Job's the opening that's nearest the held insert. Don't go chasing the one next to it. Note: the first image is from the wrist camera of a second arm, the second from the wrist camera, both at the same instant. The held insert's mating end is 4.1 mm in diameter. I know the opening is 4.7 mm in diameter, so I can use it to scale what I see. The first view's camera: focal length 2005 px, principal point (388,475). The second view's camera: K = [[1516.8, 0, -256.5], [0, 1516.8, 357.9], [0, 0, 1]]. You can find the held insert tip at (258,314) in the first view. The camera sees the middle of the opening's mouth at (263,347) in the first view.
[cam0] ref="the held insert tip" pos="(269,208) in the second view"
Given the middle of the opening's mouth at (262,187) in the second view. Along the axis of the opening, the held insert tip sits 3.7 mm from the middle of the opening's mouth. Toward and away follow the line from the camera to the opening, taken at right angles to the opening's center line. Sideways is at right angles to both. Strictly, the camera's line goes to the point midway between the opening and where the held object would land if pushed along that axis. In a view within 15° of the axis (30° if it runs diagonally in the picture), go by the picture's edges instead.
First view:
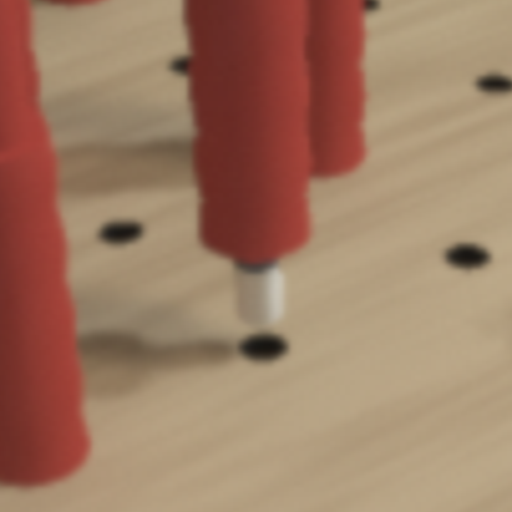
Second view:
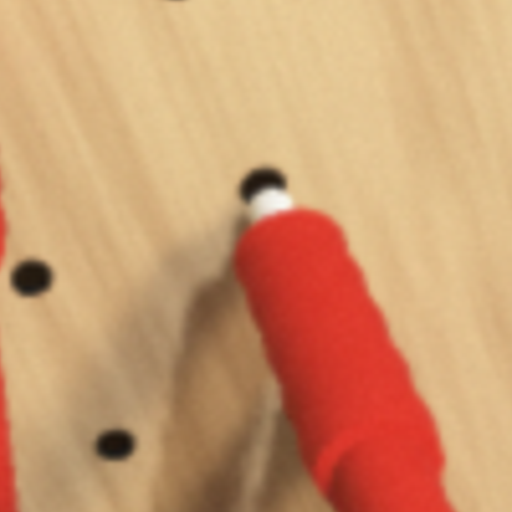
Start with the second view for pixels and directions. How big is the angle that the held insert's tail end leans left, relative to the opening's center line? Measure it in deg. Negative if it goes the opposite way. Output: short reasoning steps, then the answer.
Leading end at (269,208)
30 mm back along its center line: (346,390)
If it were straight, that would be at (347,390)
The difference has a component of 0.7 px left
At about 13.22 px/mm, that's 0.7 / 13.22 = 0.1 mm
Its tail end leans asin(0.1 / 30) = 0° that way
=> 0

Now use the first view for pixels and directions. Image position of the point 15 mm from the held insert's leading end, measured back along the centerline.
(252,170)

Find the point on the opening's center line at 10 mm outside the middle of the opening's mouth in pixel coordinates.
(259,255)

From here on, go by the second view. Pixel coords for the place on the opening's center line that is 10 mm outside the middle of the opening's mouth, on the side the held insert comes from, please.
(284,238)

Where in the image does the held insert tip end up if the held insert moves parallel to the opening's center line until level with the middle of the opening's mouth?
(261,189)

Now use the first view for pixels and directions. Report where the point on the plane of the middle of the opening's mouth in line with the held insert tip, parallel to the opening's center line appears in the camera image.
(260,347)
